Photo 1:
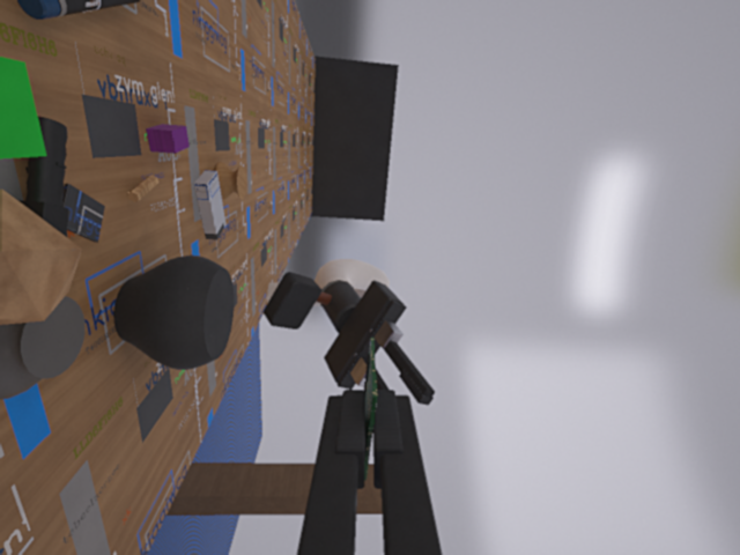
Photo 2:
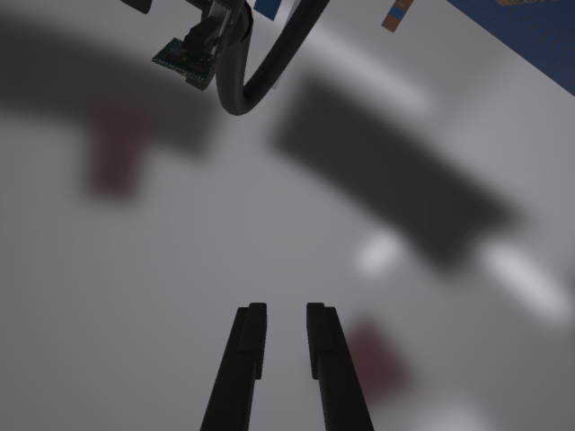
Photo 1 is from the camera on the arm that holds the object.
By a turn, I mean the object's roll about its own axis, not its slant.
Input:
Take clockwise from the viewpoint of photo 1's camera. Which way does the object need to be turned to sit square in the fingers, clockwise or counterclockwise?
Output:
Counterclockwise
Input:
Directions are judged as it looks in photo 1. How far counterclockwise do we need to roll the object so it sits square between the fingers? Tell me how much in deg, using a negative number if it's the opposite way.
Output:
+7
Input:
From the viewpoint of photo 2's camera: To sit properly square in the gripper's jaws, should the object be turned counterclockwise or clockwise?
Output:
Clockwise
